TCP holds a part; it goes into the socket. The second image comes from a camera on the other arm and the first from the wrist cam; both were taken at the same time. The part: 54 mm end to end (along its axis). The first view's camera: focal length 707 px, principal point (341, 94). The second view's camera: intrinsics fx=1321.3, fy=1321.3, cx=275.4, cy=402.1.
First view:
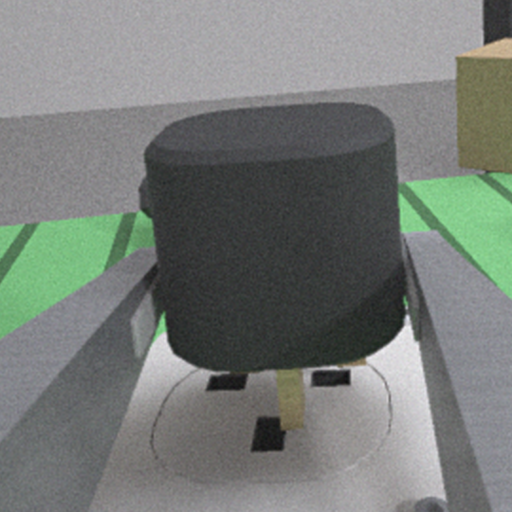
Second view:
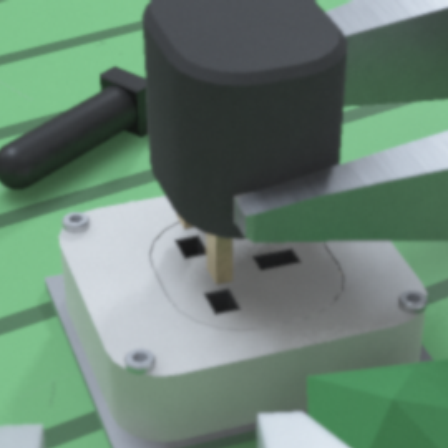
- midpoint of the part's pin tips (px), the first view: (296, 393)
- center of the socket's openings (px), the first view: (274, 408)
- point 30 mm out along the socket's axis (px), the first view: (263, 267)
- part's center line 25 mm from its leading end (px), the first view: (285, 274)
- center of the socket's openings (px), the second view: (245, 265)
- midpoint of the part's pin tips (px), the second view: (242, 240)
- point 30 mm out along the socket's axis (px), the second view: (246, 150)
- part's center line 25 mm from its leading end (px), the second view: (243, 146)
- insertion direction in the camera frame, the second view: [-0.02, 0.75, 0.67]
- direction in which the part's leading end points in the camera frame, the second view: [-0.02, 0.73, 0.68]
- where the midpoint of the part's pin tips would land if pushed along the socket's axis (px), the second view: (242, 253)
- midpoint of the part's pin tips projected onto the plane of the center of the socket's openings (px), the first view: (297, 410)
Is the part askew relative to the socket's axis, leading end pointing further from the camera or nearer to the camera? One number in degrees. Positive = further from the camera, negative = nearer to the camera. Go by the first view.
-1
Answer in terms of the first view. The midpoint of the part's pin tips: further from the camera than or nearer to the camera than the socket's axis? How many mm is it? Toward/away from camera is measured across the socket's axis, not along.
1.5 mm nearer
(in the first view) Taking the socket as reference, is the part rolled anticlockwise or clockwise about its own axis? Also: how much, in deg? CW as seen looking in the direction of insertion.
1° anticlockwise
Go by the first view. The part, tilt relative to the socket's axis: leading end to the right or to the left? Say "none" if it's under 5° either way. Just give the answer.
none
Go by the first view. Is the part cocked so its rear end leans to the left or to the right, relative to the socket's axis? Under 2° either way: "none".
none
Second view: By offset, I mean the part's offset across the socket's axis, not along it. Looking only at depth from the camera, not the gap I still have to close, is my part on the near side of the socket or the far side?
It's on the far side.
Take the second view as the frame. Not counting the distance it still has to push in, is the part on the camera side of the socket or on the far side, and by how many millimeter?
On the far side, 4.8 mm.
